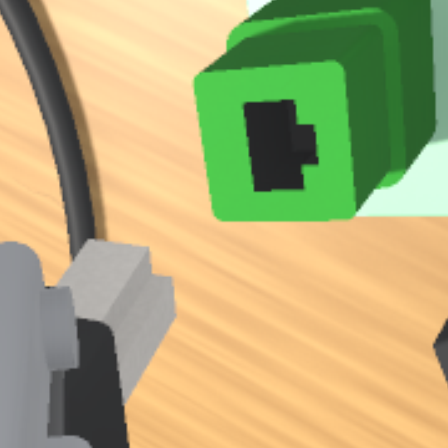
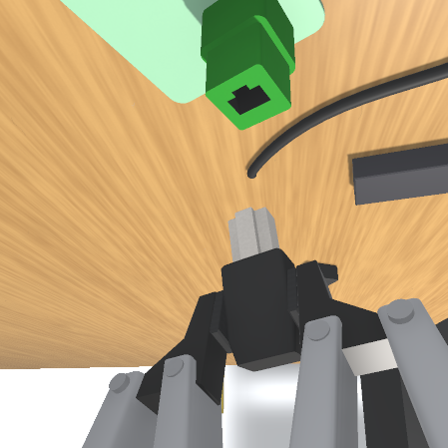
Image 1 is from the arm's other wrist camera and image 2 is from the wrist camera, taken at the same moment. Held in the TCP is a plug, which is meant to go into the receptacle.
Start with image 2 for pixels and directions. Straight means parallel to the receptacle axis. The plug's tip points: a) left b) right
a
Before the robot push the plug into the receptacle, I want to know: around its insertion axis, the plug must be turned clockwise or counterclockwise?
Counterclockwise
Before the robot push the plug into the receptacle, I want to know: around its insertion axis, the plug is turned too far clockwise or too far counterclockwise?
Too far clockwise
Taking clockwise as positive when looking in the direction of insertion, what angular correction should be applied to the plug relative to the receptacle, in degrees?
-9°
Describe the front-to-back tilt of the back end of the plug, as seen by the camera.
Leaning toward the camera
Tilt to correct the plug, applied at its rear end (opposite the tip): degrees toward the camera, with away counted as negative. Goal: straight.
-7°
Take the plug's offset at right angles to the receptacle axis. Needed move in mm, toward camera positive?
0.6 mm
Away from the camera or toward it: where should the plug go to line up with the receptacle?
Toward it
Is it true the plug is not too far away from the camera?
No
